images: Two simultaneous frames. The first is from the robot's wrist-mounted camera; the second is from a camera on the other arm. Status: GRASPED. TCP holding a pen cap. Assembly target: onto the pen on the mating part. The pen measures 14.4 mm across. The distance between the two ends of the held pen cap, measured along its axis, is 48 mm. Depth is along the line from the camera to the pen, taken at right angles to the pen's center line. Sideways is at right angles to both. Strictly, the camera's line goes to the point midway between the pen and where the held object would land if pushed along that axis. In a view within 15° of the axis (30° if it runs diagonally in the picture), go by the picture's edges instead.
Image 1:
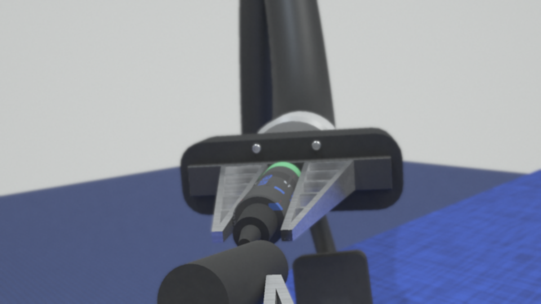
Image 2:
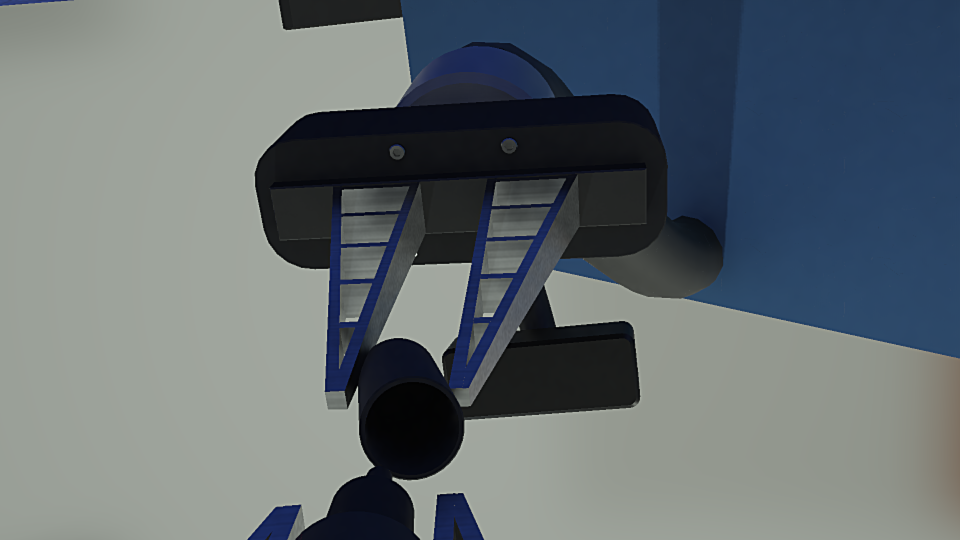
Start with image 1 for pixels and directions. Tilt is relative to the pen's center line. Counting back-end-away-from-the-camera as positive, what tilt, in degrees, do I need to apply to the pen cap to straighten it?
6 degrees
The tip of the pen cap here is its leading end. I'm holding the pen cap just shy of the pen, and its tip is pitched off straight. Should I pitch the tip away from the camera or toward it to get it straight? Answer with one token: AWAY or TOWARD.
TOWARD
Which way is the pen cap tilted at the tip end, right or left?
Right
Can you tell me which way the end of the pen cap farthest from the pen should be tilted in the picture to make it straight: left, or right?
Right
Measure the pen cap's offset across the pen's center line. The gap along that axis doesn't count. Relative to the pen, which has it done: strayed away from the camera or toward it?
away
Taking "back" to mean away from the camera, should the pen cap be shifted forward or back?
forward
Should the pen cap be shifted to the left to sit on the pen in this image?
Yes
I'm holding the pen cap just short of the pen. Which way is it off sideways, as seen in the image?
Right.
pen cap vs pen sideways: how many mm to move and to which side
8 mm, left
